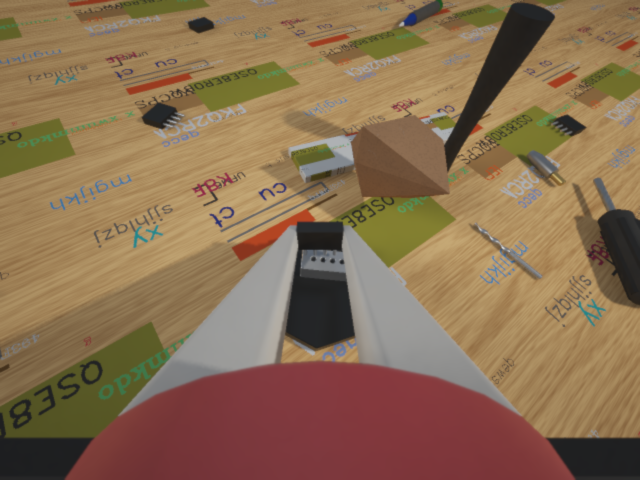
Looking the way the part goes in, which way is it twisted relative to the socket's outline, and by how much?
Counterclockwise, 4°

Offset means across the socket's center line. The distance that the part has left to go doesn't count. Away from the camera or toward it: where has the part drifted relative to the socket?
Away from it

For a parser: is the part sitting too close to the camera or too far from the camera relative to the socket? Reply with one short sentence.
It is too far from the camera.

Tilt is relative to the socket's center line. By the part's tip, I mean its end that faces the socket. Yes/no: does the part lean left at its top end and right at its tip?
yes

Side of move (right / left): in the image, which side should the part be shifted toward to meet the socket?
Right

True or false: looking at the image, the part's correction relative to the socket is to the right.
True
